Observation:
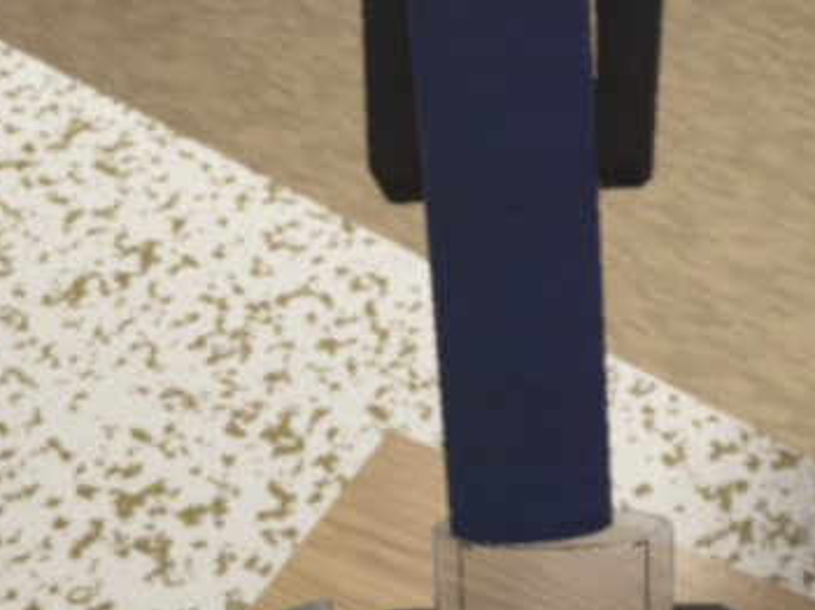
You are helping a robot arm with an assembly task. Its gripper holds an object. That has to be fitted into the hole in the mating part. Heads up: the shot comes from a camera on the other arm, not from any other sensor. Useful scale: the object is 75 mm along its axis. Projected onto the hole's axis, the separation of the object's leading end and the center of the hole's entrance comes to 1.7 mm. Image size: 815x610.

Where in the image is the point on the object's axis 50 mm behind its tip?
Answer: (508, 152)
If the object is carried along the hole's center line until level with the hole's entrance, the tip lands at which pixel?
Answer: (532, 537)
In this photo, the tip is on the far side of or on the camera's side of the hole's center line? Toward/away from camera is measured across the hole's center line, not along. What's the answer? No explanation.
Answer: Camera's side
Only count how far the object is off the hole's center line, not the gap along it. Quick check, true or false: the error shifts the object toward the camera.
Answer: True
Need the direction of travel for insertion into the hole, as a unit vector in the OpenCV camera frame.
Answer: [0.02, 0.98, 0.21]
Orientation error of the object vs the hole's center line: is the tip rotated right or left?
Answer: Right
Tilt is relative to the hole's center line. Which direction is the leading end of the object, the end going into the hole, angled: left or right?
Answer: right
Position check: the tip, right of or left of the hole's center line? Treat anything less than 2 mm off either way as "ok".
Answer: Left
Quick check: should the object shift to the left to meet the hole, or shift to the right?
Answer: It should shift to the right.
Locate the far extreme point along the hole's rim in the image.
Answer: (551, 509)
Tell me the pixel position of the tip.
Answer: (531, 525)
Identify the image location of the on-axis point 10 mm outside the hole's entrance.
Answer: (551, 458)
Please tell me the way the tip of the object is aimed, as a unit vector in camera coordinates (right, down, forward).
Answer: [0.06, 0.97, 0.24]
